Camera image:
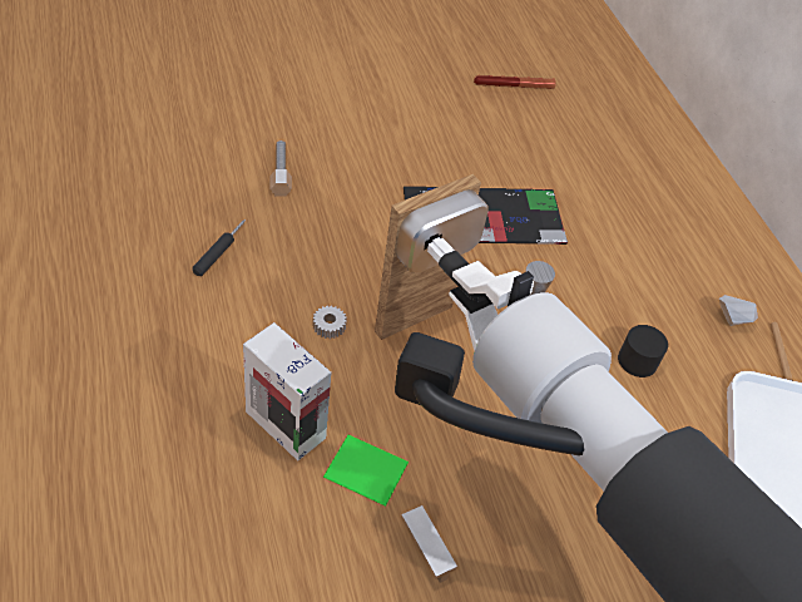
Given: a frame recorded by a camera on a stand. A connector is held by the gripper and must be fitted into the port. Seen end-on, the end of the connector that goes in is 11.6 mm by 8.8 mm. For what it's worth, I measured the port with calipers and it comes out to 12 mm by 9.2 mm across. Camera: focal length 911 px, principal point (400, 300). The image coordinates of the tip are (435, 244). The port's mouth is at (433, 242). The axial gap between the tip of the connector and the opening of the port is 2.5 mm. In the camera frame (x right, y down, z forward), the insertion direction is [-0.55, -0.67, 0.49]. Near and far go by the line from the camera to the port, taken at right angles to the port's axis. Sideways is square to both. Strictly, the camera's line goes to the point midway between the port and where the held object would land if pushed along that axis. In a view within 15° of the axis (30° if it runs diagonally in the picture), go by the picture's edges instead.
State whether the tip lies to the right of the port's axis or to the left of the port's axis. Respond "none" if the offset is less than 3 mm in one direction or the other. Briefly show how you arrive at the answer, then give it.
Tip at (435, 244), port at (433, 242)
Gap along the axis ≈ 2.5 mm
Pushed straight in, it lands at (432, 242)
Its miss has a component of 0.2 px left
Scale that way ≈ 1.5 px/mm
Offset = 0.2 / 1.5 = 0.1 mm
Answer: none

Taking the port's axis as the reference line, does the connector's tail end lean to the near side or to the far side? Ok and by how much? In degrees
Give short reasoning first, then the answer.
If it were straight, the connector would be seen about 59° from end-on
It's seen about 56° from end-on
Its tail end leans 59 - 56 = 3° to the near side, so its tip points to the far side
Answer: Near side, 3 degrees
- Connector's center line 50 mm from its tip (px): (479, 292)
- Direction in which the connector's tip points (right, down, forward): [-0.55, -0.64, 0.54]
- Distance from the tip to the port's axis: 0.2 mm
